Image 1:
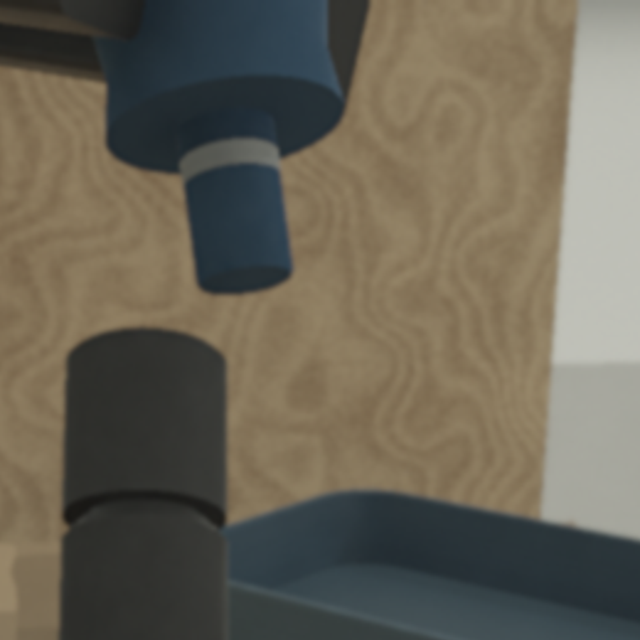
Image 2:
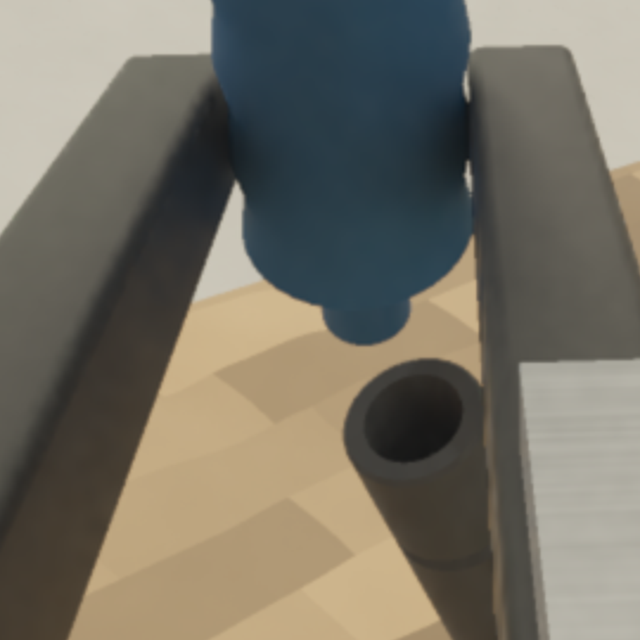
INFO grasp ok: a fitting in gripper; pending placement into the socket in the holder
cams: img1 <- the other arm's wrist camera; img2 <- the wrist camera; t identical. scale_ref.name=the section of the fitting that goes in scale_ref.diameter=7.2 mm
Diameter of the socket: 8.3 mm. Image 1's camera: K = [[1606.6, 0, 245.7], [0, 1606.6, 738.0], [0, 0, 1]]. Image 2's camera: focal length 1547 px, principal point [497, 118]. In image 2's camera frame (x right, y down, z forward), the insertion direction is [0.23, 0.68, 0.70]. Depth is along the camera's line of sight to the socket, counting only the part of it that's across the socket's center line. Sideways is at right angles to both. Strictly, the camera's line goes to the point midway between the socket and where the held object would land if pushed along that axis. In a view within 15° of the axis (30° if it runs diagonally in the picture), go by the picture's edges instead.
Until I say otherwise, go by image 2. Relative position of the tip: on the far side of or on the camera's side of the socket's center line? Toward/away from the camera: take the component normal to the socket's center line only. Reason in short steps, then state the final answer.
Image 2: tip at [366, 312], socket at [413, 417]
Image 1: tip at [245, 281], socket at [146, 361]
Let g be the gap along the axis, d the offset away from image 2's camera, and s the offset to the right in image 2
s ≈ 0.4 mm
In image 2 it looks 9.2 mm out along the axis: 0.6 g + 0.8 d = 9.2
In image 1 it looks 5.9 mm out along the axis: 0.91 g + 0.15 d + 0.39 s = 5.9
Solving: g = 5.0 mm, d = 7.7 mm
Answer: Far side

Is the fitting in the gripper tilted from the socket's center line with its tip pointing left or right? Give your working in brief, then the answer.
Tip at [366, 312]
30 mm back along its center line: [341, 33]
If it were straight, that would be at [238, 50]
The difference has a component of 99.6 px right
At about 14.81 px/mm, that's 99.6 / 14.81 = 6.7 mm
Its tail end leans asin(6.7 / 30) = 13° that way, so its tip points left
Answer: Left

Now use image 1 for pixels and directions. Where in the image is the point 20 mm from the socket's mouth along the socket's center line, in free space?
[150, 117]

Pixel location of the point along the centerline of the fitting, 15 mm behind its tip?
[217, 78]

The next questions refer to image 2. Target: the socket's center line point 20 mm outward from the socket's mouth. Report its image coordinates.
[337, 264]

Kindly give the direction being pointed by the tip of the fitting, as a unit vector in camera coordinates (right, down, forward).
[0.00, 0.72, 0.70]

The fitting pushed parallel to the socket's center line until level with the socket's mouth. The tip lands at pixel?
[384, 347]

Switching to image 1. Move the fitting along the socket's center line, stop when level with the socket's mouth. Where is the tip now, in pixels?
[245, 344]

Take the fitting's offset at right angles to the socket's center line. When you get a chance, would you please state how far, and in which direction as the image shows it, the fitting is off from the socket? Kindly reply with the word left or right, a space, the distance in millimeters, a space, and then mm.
right 7.2 mm
